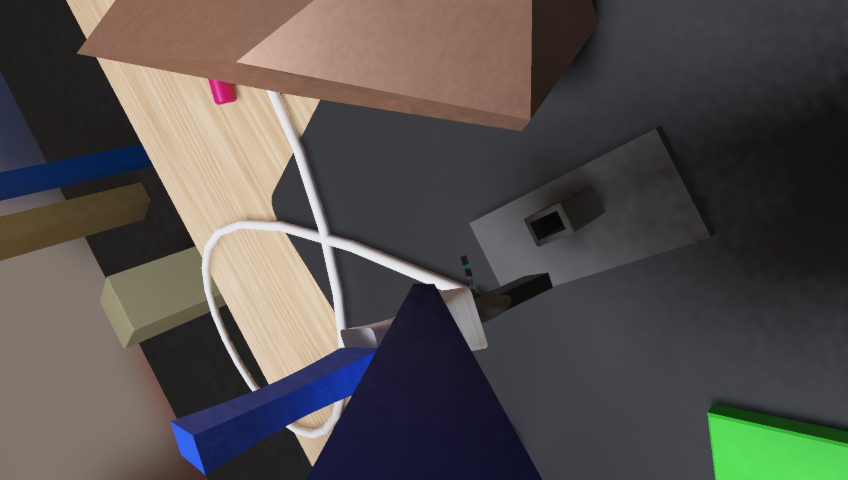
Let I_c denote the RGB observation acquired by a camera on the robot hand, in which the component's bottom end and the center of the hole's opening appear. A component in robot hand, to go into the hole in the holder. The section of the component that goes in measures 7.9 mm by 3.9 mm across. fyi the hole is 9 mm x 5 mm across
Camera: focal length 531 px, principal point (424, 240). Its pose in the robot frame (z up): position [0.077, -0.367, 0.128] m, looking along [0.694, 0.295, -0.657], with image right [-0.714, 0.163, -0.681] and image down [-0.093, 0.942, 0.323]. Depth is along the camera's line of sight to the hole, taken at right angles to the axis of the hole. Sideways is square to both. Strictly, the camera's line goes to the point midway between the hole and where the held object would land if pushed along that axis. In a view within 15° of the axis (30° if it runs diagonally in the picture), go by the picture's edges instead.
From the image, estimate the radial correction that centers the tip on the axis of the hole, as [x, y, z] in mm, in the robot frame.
[-0.4, -12.6, 0.0]
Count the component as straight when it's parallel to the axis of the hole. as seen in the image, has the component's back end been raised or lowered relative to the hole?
it's been raised.
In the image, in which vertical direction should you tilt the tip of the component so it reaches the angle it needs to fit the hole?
Up
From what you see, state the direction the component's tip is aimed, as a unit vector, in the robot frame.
[-0.12, 0.06, -0.99]
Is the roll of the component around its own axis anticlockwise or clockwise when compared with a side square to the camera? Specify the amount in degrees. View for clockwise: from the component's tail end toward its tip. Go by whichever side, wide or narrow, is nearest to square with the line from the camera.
Clockwise, 13°
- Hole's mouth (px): (547, 225)
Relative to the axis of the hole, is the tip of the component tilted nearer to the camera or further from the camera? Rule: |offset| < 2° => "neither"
Nearer
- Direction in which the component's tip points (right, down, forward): [0.77, -0.25, 0.59]
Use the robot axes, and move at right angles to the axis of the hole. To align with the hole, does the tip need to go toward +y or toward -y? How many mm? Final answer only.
-y, 13 mm
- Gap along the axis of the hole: 5 mm
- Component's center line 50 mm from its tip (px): (371, 359)
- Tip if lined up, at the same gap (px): (535, 233)
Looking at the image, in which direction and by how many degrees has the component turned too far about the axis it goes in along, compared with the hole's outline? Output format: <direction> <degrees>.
clockwise 7
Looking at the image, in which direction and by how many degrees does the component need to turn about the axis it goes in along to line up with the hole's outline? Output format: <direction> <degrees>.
counterclockwise 7
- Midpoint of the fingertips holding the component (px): (423, 324)
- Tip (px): (539, 281)
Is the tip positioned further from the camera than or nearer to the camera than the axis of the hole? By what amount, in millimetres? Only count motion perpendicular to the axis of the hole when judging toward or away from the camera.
Further, 7 mm
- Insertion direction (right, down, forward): [0.68, -0.32, 0.66]
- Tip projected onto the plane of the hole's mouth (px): (550, 273)
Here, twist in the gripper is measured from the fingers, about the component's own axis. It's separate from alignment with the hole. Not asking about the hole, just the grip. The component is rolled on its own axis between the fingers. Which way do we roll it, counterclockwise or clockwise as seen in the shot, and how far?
Clockwise, 28°
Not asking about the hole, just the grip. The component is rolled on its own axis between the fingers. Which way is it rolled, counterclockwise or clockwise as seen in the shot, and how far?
Counterclockwise, 28°
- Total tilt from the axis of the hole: 8°
